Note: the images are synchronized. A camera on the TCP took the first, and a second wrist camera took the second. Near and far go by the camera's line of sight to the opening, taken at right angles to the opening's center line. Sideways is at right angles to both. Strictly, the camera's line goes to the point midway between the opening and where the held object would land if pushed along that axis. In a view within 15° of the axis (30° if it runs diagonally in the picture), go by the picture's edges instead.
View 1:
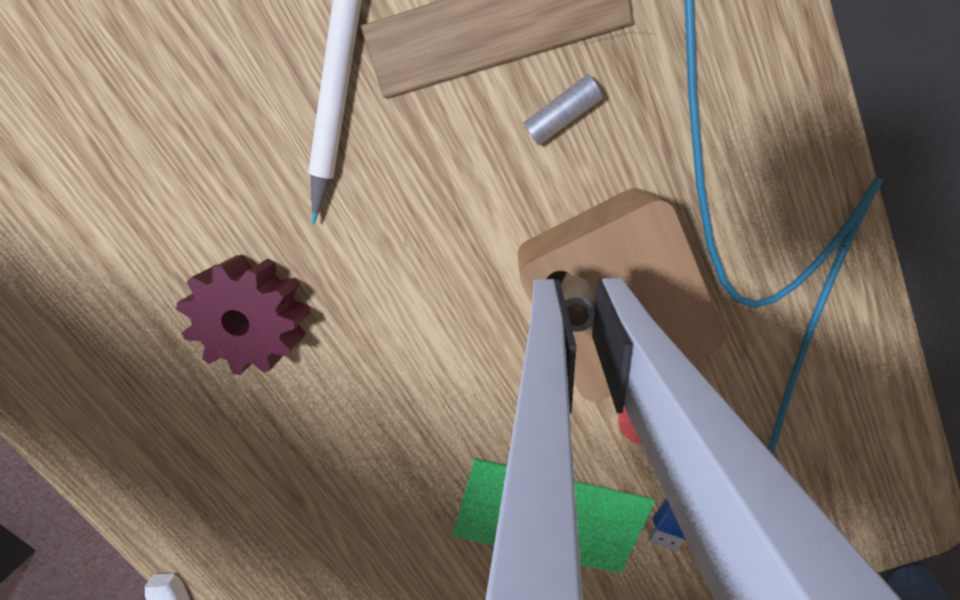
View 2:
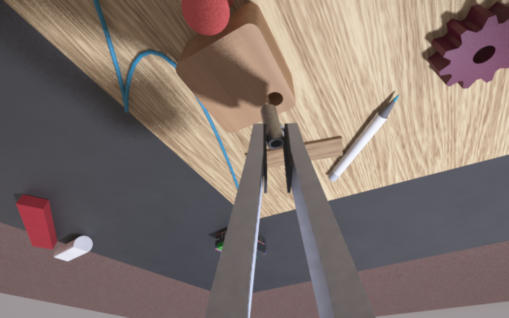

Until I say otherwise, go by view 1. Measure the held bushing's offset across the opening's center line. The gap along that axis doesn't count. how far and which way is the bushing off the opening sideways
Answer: 4 mm right
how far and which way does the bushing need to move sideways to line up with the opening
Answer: 4 mm left
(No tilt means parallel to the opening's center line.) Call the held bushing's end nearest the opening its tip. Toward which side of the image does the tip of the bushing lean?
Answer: Right
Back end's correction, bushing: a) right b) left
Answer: a
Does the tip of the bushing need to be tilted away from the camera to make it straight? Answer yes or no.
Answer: no
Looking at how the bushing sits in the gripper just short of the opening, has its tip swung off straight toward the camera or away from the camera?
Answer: Its tip has swung 9° away from the camera.
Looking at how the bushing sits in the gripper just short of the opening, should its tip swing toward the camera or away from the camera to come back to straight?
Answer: Its tip should swing 9° toward the camera.
